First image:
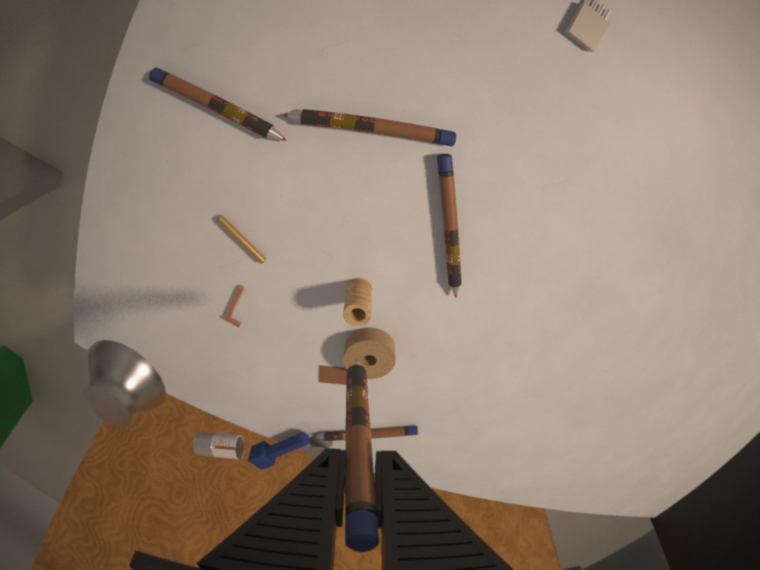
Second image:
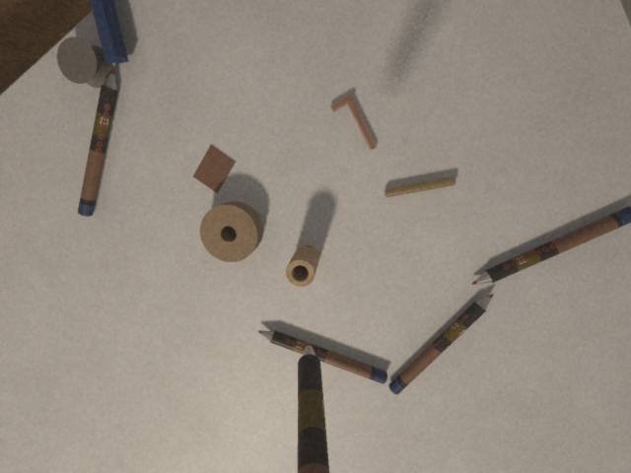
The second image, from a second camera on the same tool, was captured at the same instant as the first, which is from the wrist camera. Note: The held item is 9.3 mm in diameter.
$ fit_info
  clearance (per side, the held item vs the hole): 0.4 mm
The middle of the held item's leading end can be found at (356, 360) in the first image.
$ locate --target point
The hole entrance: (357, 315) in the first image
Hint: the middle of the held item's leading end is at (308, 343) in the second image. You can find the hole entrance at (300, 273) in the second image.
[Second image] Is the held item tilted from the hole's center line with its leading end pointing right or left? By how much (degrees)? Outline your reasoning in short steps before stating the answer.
Leading end at (308, 343)
50 mm back along its center line: (312, 458)
If it were straight, that would be at (287, 439)
The difference has a component of 30.3 px right
At about 3.37 px/mm, that's 30.3 / 3.37 = 9.0 mm
Its rear end leans asin(9.0 / 50) = 10° that way, so its leading end points left
So: Left, 10°
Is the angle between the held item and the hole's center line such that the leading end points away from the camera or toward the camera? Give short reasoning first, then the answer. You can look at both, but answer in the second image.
Leading end at (308, 343)
50 mm back along its center line: (312, 458)
If it were straight, that would be at (287, 439)
The difference has a component of 13.4 px away from the camera
At about 2.66 px/mm, that's 13.4 / 2.66 = 5.0 mm
Its rear end leans asin(5.0 / 50) = 6° that way, so its leading end points toward the camera
So: Toward
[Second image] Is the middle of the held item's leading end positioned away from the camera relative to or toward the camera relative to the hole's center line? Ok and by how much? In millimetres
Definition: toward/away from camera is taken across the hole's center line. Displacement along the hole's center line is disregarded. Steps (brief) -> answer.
The second image: leading end at (308, 343), hole at (300, 273)
The first image: leading end at (356, 360), hole at (357, 315)
Let g be the gap along the axis, d the offset away from the second image's camera, and s the offset to the right in the second image
s ≈ 14.6 mm
In the second image it looks 27.3 mm out along the axis: 0.38 g + 0.92 d - 0.09 s = 27.3
In the first image it looks 22.1 mm out along the axis: 0.58 g - 0.25 d - 0.78 s = 22.1
Solving: g = 60.4 mm, d = 6.2 mm
So: Away, 6.2 mm
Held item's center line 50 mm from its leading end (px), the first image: (358, 426)
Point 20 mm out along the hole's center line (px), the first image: (355, 334)
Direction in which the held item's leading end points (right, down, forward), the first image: [-0.07, -0.33, 0.94]
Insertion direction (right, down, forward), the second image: [0.10, -0.25, 0.96]
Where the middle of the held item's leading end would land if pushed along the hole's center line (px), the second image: (320, 288)
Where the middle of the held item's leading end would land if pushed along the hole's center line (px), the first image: (360, 294)
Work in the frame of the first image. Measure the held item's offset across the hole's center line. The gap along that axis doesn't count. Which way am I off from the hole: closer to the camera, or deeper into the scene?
Closer to the camera.
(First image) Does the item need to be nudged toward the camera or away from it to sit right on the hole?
Away from it
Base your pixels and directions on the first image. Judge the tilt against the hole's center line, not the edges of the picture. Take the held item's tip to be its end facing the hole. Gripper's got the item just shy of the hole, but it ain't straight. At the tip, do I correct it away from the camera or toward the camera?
Toward
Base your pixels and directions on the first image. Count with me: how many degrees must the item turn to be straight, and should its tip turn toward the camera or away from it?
12 degrees, toward the camera.
